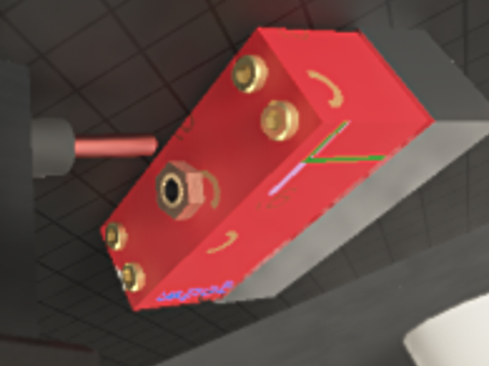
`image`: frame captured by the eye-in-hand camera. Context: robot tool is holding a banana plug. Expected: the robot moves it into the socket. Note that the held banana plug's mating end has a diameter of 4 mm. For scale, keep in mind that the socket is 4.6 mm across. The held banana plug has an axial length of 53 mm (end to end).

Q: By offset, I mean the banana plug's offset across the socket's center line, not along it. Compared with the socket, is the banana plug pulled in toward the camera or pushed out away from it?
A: Pulled in
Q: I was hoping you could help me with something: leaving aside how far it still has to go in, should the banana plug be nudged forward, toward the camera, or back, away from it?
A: back
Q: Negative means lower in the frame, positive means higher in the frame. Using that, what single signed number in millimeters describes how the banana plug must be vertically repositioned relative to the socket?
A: -8.5 mm
